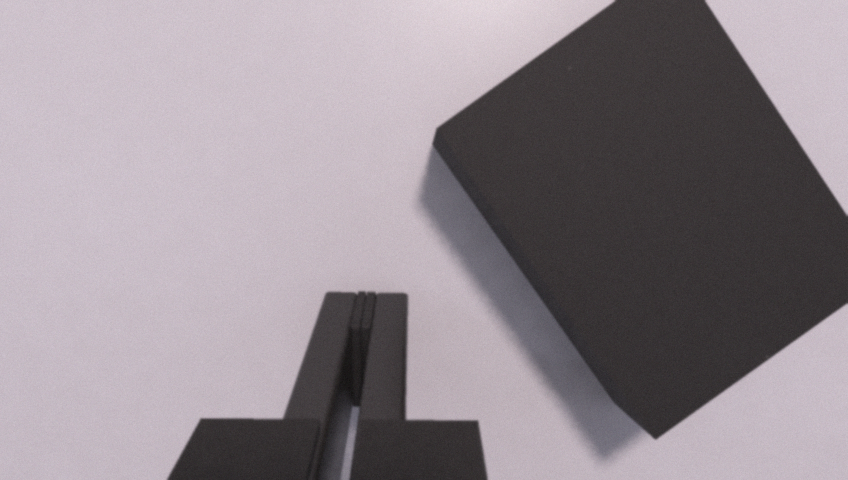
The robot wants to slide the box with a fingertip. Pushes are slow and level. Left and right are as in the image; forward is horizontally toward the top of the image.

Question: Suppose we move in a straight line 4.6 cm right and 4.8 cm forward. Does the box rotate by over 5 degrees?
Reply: Yes

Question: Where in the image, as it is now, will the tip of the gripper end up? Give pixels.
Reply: (557, 133)

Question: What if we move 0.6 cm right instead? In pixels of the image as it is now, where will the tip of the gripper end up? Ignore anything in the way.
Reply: (390, 329)
